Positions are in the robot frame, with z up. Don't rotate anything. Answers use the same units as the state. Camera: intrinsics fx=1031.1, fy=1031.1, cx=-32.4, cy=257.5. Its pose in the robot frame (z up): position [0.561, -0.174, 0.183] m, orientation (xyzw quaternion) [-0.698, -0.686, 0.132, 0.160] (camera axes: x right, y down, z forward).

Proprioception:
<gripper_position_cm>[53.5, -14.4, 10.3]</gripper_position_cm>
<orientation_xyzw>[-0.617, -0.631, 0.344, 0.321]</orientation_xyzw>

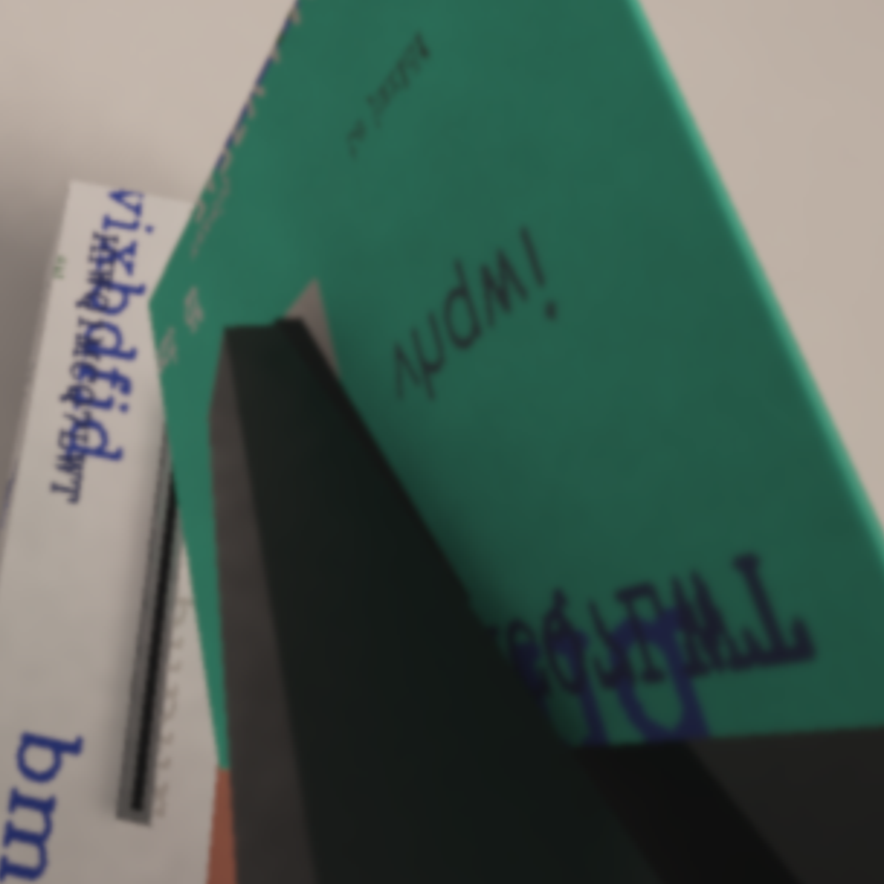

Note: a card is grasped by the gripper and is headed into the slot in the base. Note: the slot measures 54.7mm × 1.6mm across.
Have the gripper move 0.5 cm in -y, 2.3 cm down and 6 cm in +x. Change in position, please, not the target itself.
[6.0, -0.5, -2.3]

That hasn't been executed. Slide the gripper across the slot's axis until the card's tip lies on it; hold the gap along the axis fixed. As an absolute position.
[54.1, -14.2, 10.3]
